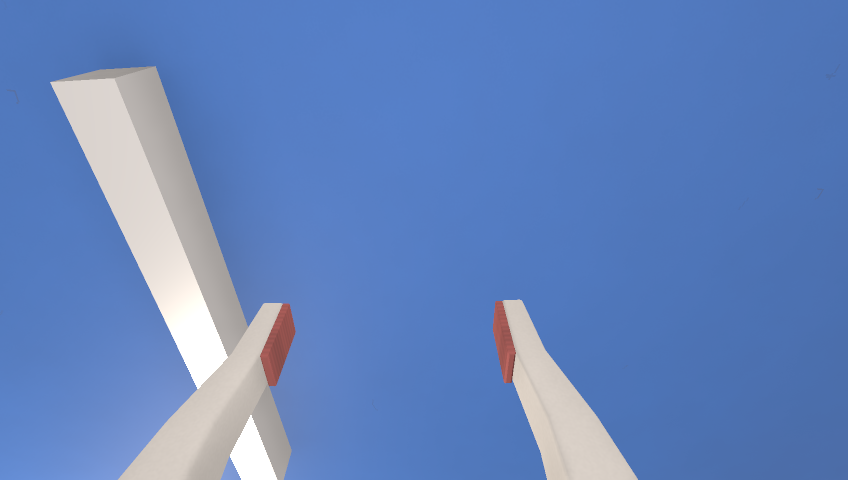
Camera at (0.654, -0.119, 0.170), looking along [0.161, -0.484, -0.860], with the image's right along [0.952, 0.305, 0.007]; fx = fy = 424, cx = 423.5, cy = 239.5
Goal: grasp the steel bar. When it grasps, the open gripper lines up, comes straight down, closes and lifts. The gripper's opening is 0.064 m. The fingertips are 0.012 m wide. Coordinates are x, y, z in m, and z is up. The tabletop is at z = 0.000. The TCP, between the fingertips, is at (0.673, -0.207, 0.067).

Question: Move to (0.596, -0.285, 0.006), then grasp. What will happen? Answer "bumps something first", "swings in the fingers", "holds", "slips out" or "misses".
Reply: holds

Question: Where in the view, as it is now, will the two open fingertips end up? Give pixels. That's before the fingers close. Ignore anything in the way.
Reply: (146, 314) and (274, 313)
